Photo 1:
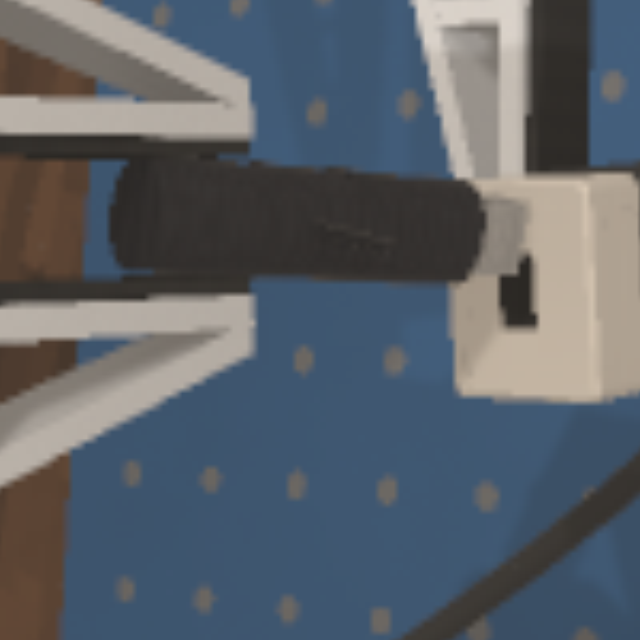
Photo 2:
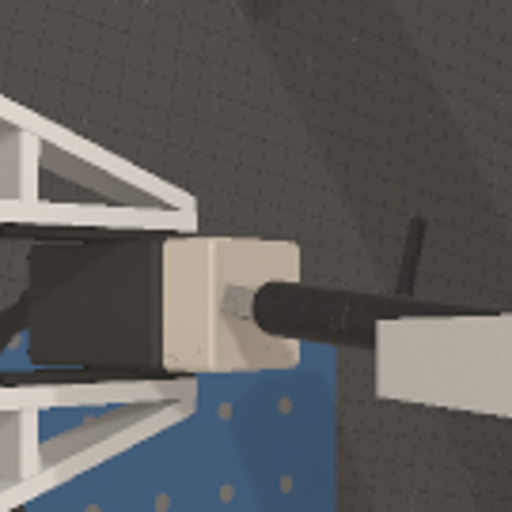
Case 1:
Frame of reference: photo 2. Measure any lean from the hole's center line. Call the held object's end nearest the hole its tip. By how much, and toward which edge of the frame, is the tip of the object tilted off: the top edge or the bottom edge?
6° toward the top edge
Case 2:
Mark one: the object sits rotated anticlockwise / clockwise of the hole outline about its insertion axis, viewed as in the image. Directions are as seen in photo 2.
clockwise
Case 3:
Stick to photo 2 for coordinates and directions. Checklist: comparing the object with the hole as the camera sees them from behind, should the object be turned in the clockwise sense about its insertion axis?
No
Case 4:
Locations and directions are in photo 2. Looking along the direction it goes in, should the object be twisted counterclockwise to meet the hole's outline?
Yes.
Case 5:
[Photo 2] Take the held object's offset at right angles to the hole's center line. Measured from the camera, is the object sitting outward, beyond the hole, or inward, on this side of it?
Inward
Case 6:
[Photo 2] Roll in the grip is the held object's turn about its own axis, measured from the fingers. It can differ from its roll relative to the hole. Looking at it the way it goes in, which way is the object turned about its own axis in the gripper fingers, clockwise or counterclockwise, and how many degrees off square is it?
11° clockwise
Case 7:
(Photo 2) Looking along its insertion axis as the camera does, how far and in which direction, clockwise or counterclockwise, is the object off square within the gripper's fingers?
It's 11° clockwise off square in the fingers.
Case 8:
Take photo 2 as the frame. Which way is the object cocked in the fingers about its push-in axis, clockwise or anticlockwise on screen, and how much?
clockwise, 11°
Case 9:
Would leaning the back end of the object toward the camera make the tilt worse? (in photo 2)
Yes
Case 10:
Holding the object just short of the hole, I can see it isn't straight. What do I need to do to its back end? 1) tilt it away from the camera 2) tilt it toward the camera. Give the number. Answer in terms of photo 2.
1
